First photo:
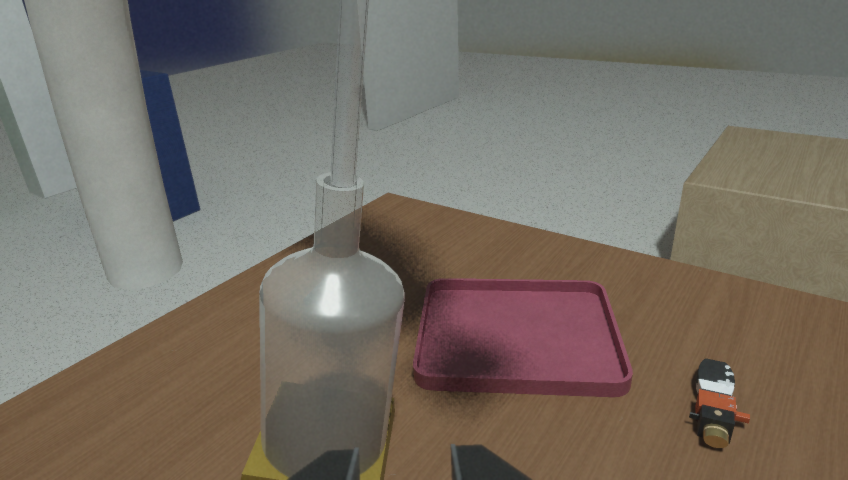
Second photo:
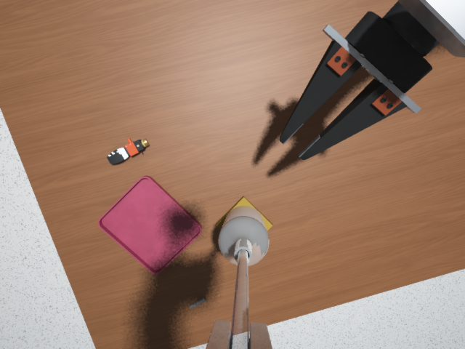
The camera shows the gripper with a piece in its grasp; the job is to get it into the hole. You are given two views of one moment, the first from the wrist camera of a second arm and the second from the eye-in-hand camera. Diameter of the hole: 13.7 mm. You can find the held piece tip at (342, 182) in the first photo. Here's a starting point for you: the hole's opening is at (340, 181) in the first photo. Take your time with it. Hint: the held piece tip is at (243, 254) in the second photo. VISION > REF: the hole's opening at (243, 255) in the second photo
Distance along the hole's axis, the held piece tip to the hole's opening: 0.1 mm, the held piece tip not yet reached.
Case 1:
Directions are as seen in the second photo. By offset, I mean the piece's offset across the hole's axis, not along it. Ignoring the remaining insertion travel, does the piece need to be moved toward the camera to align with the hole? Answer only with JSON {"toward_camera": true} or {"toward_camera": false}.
{"toward_camera": false}
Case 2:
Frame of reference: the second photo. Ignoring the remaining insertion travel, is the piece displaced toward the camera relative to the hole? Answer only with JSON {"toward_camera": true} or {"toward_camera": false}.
{"toward_camera": true}
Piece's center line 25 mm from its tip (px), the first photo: (346, 123)
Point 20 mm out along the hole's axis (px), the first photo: (343, 134)
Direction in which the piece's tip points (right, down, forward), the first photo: [-0.12, 0.88, 0.46]
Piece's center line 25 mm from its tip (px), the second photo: (242, 262)
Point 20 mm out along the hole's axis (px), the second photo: (242, 262)
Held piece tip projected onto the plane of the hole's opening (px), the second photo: (243, 254)
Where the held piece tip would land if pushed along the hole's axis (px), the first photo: (342, 182)
